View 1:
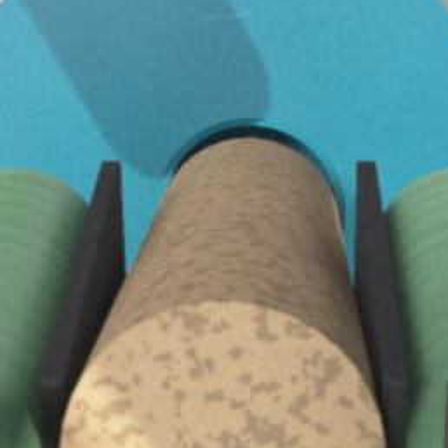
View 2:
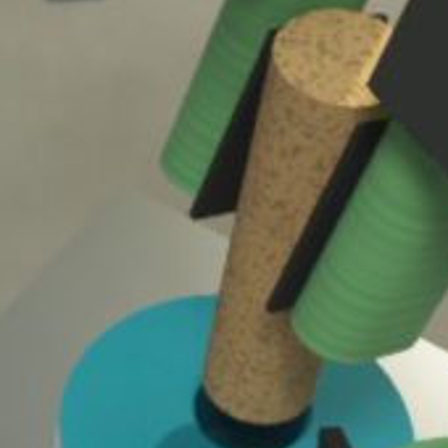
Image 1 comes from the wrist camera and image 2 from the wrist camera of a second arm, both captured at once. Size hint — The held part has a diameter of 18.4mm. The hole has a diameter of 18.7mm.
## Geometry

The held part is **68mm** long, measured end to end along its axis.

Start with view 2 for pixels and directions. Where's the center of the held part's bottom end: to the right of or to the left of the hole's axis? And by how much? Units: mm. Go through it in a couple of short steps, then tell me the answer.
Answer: Tip at (258, 377), hole at (250, 407)
Gap along the axis ≈ 7.9 mm
Pushed straight in, it lands at (251, 407)
Its miss has a component of 0.4 px to the right
Scale that way ≈ 6.13 px/mm
Offset = 0.4 / 6.13 = 0.1 mm
So: Right, 0.1 mm
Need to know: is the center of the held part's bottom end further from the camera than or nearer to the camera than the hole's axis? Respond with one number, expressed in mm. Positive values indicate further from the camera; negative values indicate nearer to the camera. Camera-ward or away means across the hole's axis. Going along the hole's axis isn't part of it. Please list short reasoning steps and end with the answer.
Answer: Tip at (258, 377), hole at (250, 407)
Gap along the axis ≈ 7.9 mm
Pushed straight in, it lands at (251, 407)
Its miss has a component of 0.2 px further from the camera
Scale that way ≈ 4.76 px/mm
Offset = 0.2 / 4.76 = 0.0 mm
So: 0.0
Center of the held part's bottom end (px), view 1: (248, 227)
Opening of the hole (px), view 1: (250, 212)
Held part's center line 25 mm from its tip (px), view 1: (242, 284)
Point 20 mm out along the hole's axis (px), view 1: (245, 252)
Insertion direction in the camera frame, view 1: [0.00, -0.18, 0.98]
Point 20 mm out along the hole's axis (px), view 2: (271, 329)
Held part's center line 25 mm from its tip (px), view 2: (286, 274)
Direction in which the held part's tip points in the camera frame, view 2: [-0.03, 0.57, 0.82]
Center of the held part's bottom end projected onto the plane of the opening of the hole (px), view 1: (250, 213)
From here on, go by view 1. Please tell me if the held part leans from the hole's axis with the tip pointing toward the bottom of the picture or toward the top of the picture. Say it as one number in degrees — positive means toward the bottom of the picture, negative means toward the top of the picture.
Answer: 0
